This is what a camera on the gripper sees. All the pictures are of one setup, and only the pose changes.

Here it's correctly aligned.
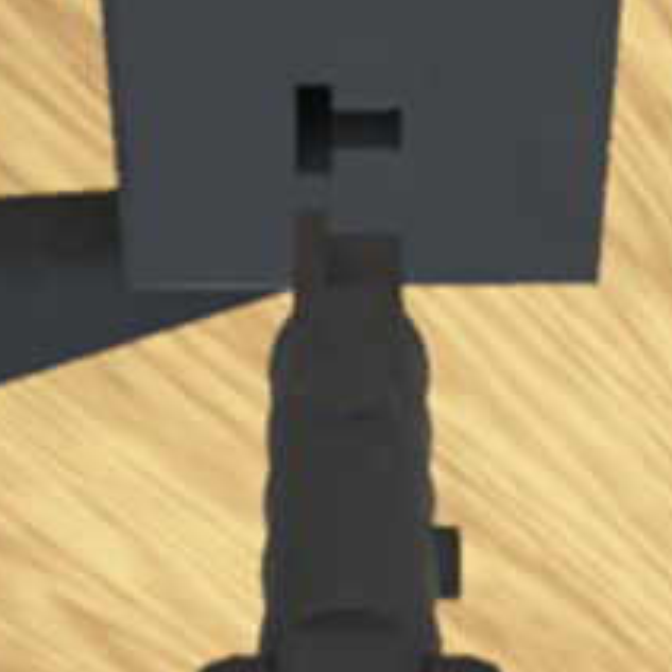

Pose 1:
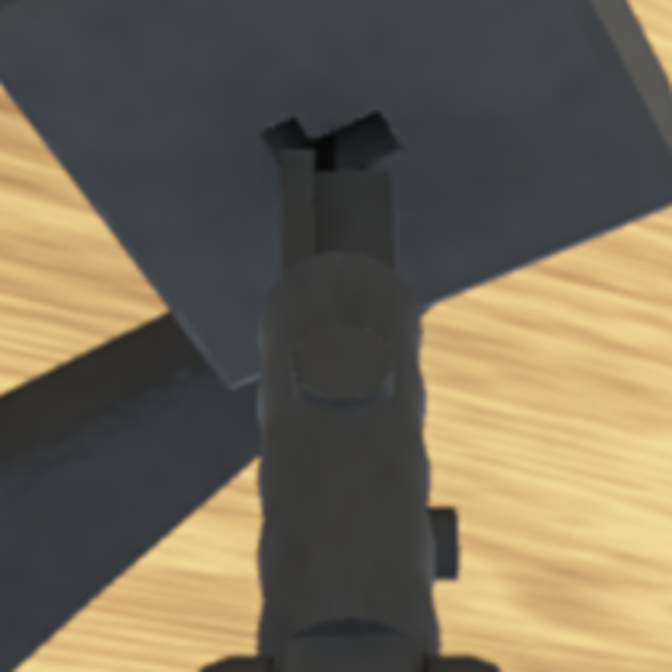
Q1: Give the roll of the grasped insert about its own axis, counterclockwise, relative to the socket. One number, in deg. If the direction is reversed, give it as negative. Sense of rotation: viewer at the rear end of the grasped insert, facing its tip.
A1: -27.7
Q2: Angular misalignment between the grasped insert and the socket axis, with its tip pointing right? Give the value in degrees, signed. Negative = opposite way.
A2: -1.2
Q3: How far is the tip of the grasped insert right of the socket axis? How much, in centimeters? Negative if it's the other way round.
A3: -0.02
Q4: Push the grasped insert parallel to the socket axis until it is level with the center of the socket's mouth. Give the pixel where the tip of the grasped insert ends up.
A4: [336, 171]

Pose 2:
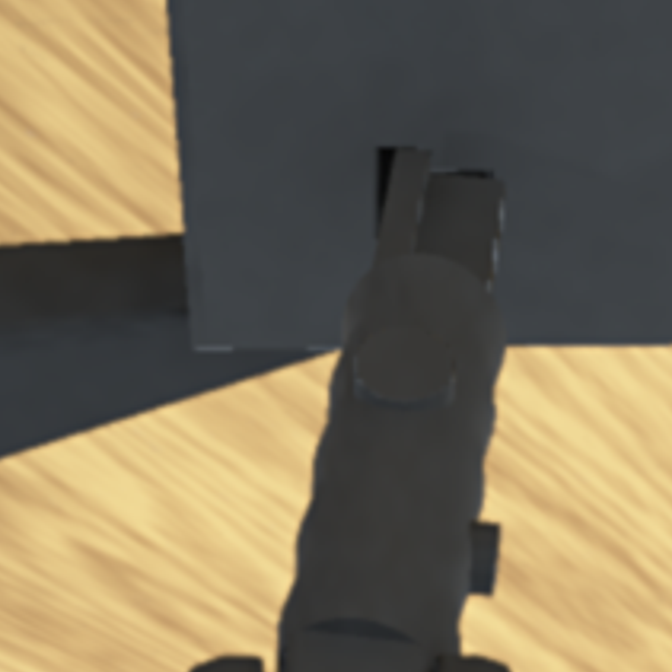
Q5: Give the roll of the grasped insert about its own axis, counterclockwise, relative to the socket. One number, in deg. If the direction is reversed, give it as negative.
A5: 0.0
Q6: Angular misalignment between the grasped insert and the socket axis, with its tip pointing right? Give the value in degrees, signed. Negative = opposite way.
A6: 9.2
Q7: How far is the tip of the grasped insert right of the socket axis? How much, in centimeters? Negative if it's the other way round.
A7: 0.14
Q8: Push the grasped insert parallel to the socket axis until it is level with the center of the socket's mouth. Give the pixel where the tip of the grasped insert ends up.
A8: [449, 160]

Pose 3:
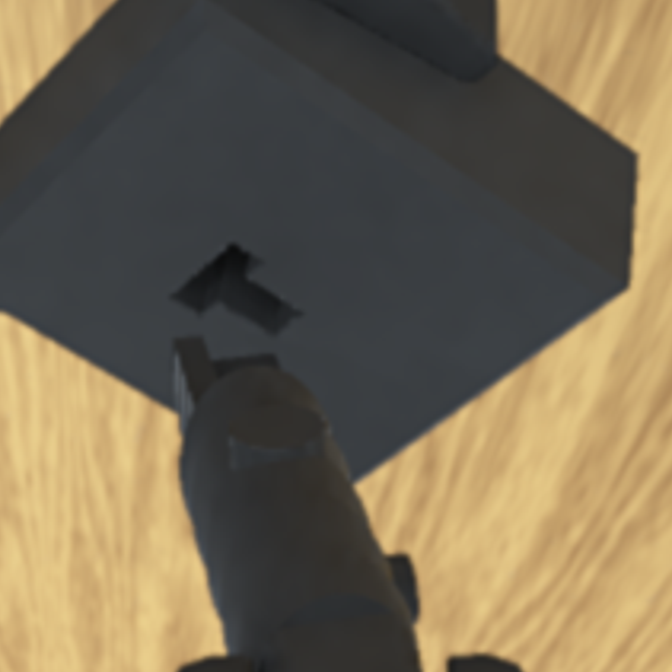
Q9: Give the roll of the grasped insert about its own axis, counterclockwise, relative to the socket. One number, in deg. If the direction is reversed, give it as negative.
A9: 38.8
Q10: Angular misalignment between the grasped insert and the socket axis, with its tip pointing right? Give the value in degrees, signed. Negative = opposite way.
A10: -14.3
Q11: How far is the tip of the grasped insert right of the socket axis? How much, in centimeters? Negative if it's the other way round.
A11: -0.01
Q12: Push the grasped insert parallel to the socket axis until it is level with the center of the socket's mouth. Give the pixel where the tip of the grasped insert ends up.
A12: [239, 312]

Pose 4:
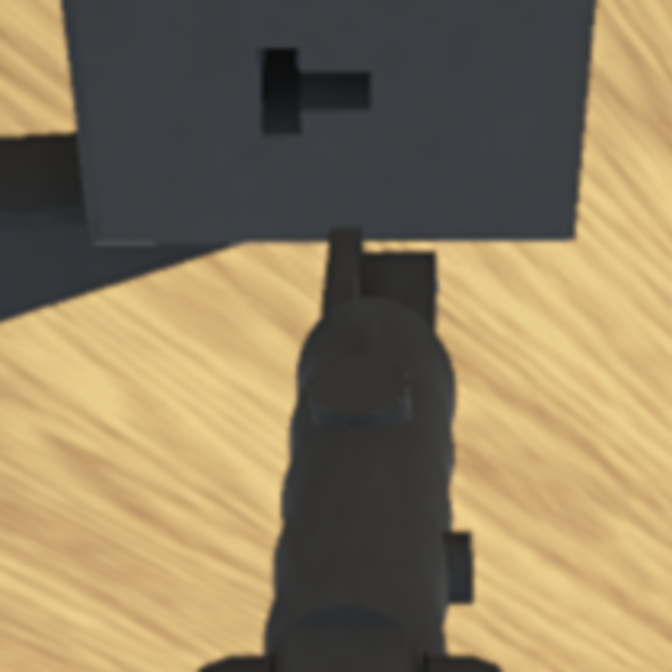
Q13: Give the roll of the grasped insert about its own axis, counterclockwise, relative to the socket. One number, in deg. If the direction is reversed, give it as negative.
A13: 4.1
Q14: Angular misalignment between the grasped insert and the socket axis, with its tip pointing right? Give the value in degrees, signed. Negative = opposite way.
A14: 3.5
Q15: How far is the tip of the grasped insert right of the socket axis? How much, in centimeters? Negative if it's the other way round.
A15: 0.58
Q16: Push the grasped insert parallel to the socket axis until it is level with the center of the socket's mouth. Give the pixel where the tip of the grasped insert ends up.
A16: [383, 152]

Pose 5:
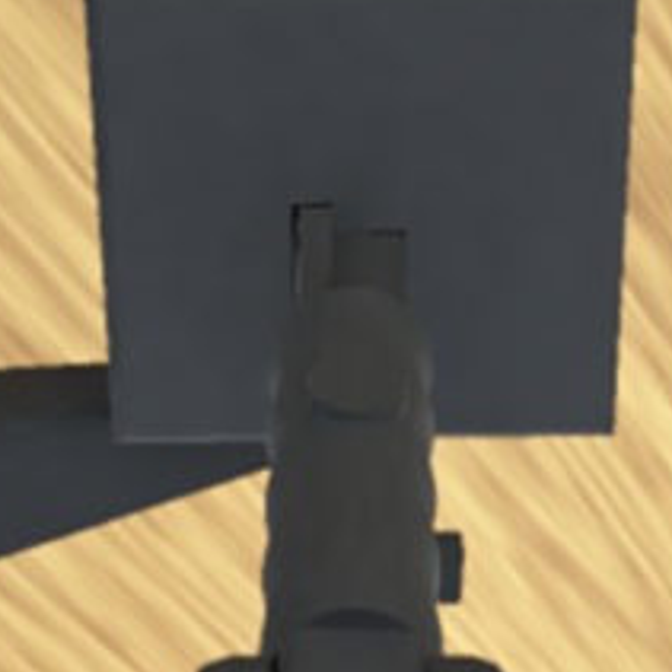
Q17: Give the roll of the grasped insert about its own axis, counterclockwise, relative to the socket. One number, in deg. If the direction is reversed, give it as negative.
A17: -3.7
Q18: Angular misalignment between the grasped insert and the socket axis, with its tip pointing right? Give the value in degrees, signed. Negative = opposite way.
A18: 1.1
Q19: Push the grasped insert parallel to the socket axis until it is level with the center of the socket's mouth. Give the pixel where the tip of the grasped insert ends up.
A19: [348, 231]

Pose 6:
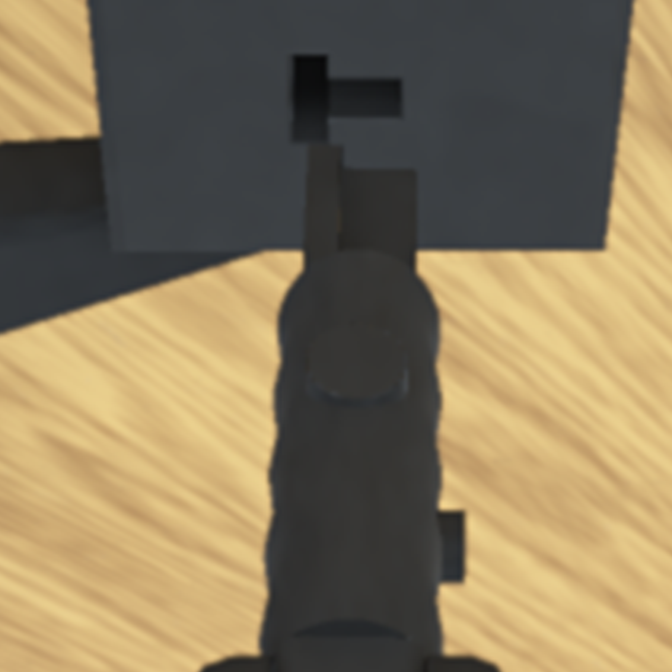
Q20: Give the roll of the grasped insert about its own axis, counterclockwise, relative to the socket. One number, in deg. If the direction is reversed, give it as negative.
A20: -0.1
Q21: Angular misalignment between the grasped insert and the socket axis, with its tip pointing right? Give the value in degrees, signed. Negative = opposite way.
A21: 1.3
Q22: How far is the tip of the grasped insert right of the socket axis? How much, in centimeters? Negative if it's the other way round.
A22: 0.13
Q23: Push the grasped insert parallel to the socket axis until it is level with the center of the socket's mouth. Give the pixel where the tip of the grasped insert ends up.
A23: [361, 98]

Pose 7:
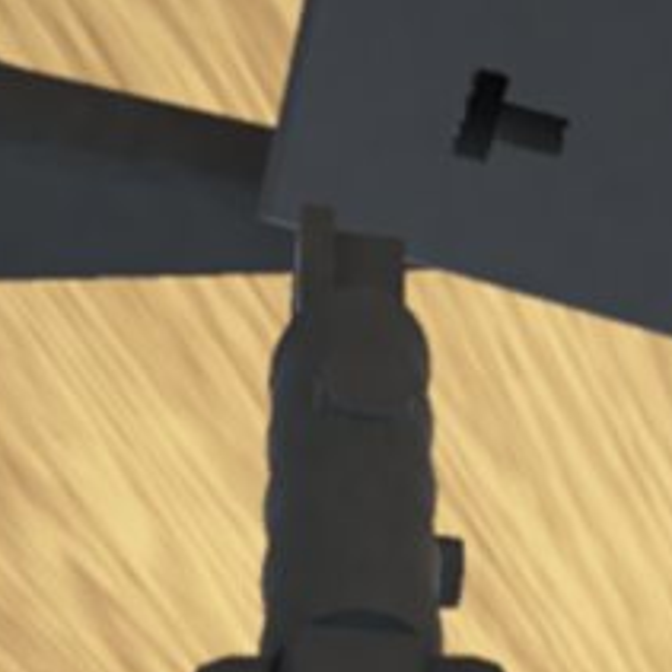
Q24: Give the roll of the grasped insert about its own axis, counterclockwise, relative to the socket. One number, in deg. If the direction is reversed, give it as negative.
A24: 3.9
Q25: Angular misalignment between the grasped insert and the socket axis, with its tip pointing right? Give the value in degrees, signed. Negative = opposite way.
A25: -12.2
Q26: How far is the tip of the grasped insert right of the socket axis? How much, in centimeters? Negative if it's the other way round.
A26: -1.00
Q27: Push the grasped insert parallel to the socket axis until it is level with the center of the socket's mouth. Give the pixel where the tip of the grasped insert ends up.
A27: [400, 110]
